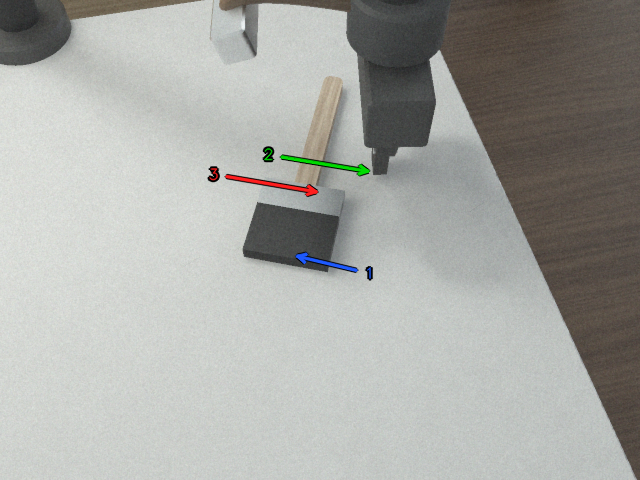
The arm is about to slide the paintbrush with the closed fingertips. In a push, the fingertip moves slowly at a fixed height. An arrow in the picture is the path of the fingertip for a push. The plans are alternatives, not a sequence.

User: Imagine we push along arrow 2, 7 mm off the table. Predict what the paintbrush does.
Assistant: It slides, and turns clockwise by about 40° (seen from above).

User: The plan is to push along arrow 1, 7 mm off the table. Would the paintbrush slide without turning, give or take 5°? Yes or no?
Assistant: No

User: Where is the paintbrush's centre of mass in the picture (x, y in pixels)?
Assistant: [304, 189]
